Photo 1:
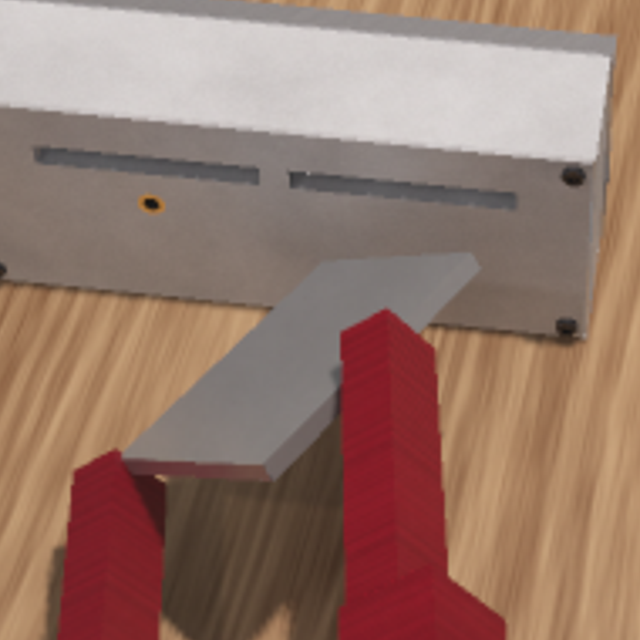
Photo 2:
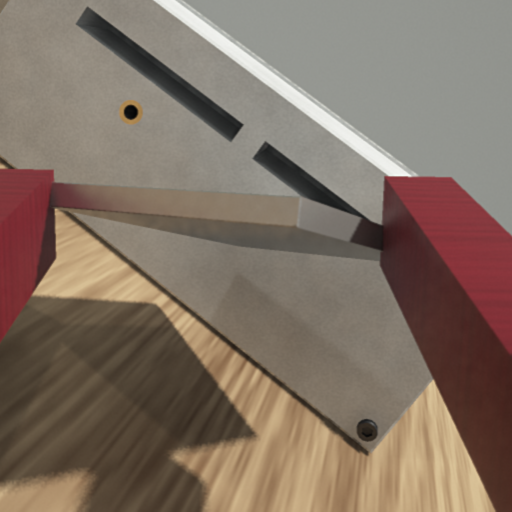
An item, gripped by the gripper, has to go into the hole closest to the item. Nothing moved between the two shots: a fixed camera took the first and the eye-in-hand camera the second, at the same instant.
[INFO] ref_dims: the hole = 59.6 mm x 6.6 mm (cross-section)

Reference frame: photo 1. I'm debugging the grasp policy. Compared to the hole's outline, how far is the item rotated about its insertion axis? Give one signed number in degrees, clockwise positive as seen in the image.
-35°

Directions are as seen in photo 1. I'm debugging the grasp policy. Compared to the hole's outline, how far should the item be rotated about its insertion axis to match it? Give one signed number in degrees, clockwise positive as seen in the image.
35°

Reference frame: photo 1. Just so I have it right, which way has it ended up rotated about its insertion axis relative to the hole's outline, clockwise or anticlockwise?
Anticlockwise

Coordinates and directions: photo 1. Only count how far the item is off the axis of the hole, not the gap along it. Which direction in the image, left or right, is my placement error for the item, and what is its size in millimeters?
Right, 3.4 mm

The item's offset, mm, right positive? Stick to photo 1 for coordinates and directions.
3.4 mm

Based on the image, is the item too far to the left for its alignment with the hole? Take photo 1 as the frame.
No

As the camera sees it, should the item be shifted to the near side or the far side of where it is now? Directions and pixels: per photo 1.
the near side

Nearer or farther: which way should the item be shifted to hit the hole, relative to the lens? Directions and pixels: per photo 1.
Nearer

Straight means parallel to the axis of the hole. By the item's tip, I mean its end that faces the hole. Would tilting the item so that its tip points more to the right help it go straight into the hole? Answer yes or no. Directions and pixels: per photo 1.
no

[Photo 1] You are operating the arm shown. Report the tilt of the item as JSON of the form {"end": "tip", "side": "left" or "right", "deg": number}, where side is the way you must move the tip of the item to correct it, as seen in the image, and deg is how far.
{"end": "tip", "side": "left", "deg": 28}
